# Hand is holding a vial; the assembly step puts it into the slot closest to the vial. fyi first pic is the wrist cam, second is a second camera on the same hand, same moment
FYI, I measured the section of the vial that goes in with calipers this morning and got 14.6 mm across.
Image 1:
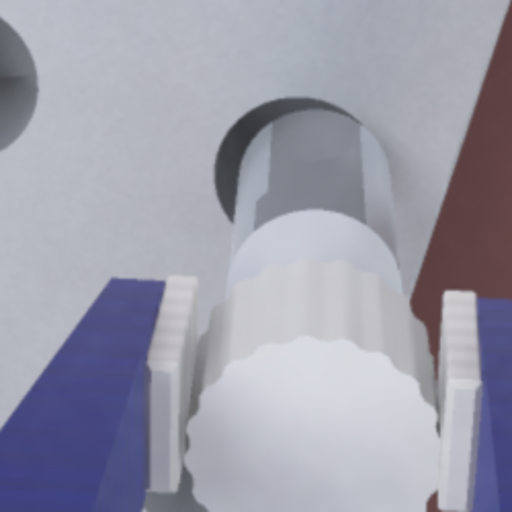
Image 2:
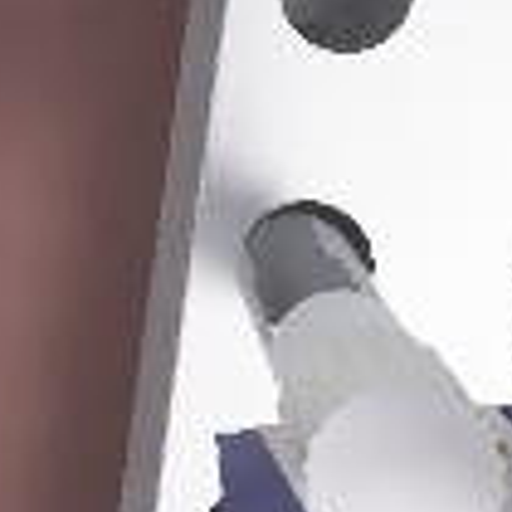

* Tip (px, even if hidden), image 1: (314, 178)
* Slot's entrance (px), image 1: (298, 177)
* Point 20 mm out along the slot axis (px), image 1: (287, 260)
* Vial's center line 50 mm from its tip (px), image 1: (313, 402)
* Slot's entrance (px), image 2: (306, 267)
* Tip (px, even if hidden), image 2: (294, 271)
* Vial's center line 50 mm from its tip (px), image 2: (384, 442)
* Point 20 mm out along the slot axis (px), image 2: (344, 316)
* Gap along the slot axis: 0.5 mm
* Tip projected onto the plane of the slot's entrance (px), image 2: (293, 269)
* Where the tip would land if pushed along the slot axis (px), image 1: (314, 176)
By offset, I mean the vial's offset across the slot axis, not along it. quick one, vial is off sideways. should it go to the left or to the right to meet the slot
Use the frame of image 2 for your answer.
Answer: to the right
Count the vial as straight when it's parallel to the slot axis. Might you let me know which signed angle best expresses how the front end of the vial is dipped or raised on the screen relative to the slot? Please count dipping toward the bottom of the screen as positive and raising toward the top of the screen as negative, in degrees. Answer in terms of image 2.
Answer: -3°
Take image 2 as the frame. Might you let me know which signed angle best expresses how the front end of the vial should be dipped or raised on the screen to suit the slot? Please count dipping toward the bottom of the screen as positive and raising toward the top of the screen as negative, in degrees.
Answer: +3°
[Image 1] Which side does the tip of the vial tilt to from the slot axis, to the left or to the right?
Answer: Left
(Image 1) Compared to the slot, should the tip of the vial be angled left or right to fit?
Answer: Right.
